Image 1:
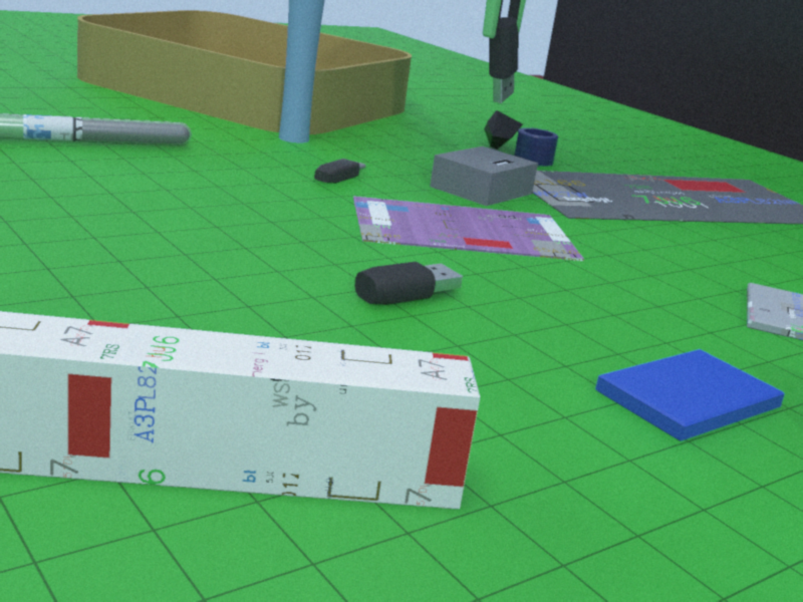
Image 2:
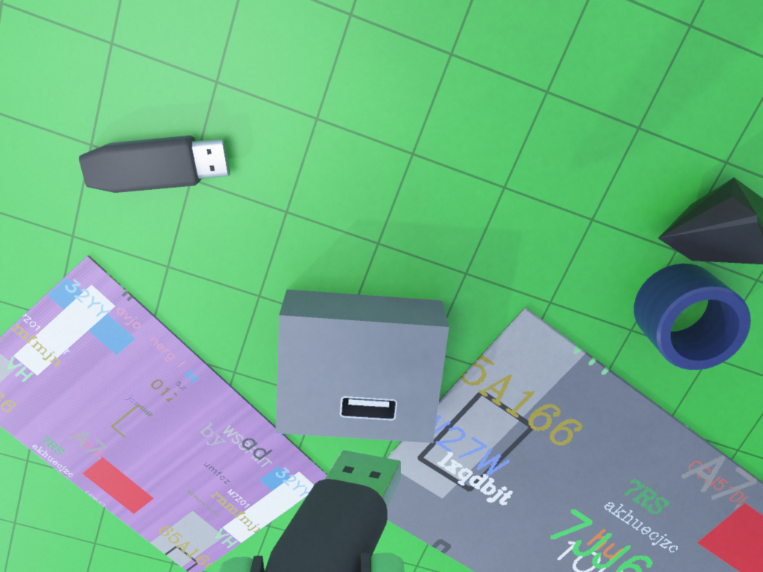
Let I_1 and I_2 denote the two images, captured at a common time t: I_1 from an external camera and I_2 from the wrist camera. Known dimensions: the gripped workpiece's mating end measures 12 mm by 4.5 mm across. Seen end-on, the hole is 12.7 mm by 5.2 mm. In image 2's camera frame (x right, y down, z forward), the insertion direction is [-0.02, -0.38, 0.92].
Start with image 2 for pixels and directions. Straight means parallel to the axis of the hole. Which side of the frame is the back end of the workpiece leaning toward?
Left
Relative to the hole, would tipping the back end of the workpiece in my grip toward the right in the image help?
Yes
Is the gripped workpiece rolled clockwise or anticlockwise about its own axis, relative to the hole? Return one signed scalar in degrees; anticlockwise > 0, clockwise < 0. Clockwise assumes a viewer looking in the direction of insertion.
6.1
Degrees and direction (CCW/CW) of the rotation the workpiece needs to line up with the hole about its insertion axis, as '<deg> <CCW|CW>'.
6.1 CW
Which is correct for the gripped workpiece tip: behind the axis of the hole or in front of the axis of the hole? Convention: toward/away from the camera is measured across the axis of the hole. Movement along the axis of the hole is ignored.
in front
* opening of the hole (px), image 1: [502, 162]
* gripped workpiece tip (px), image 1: [503, 97]
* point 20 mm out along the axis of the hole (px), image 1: [510, 118]
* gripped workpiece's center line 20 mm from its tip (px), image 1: [503, 55]
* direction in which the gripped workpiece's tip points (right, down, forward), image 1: [0.06, 0.78, 0.62]
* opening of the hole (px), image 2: [368, 408]
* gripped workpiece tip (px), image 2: [371, 463]
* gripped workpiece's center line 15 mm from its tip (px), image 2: [343, 515]
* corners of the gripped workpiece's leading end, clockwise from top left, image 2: [342, 449], [401, 459], [401, 479], [343, 467]
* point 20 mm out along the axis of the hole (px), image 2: [368, 461]
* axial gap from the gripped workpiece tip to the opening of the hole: 28.4 mm
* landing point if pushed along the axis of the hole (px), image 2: [371, 387]
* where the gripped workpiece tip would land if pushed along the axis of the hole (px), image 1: [492, 159]
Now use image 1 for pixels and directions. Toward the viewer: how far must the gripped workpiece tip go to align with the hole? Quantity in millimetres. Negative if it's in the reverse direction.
3.2
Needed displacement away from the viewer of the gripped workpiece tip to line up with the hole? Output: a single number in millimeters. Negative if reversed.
-3.2
